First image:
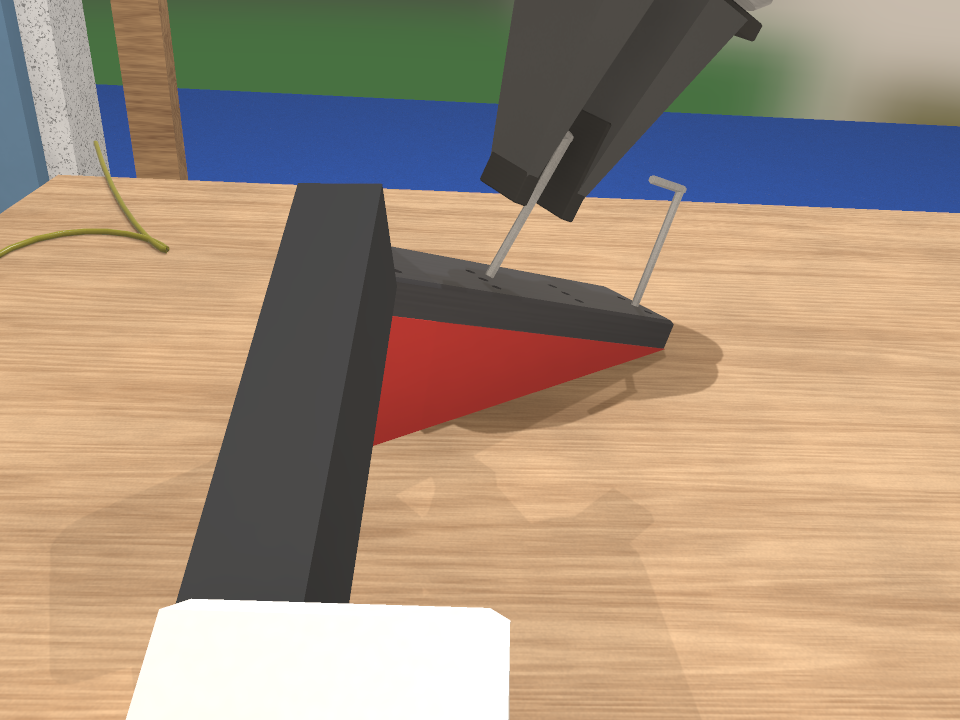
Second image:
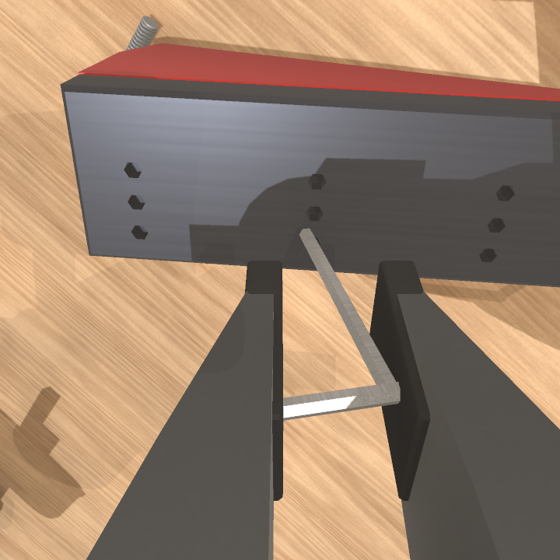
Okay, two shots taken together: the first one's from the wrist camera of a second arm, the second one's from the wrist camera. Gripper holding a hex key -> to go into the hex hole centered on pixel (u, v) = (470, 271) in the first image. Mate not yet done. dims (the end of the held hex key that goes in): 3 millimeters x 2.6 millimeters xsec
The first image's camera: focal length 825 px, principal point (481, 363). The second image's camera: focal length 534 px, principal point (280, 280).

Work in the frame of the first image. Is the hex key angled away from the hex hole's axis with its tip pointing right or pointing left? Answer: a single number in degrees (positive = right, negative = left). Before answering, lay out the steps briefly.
Tip at (488, 276)
50 mm back along its center line: (568, 136)
If it were straight, that would be at (542, 120)
The difference has a component of 31.1 px right
At about 3.27 px/mm, that's 31.1 / 3.27 = 9.5 mm
Its back end leans asin(9.5 / 50) = 11° that way, so its tip points left
=> -11
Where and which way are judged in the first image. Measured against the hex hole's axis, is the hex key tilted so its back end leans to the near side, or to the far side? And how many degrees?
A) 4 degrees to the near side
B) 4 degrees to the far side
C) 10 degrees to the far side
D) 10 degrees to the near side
C
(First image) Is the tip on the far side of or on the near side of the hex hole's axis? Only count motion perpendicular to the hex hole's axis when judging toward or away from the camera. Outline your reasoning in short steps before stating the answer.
The first image: tip at (488, 276), hex hole at (470, 271)
The second image: tip at (305, 233), hex hole at (317, 181)
Let g be the gap along the axis, d the offset away from the first image's camera, and s the offset to the right in the first image
s ≈ 6.1 mm
In the first image it looks 0.4 mm out along the axis: 0.98 g + 0.18 d = 0.4
In the second image it looks 11.0 mm out along the axis: 0.36 g - 0.66 d + 0.66 s = 11.0
Solving: g = 2.1 mm, d = -9.4 mm
=> near side
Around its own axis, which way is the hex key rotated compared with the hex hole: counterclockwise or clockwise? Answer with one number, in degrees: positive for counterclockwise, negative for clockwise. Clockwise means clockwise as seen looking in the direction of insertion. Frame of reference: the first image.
2
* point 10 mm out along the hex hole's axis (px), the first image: (480, 242)
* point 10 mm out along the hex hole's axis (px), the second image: (316, 200)
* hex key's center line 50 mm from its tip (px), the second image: (392, 394)
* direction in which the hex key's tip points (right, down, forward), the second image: [-0.20, -0.51, 0.83]
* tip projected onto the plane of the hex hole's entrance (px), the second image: (306, 229)
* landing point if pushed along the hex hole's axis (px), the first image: (486, 282)
